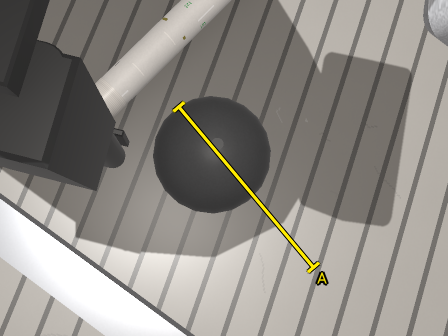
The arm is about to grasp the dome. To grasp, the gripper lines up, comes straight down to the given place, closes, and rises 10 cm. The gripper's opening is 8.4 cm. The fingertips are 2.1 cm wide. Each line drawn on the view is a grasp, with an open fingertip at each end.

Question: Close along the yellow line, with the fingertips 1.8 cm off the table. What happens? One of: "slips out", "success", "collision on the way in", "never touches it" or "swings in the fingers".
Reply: slips out
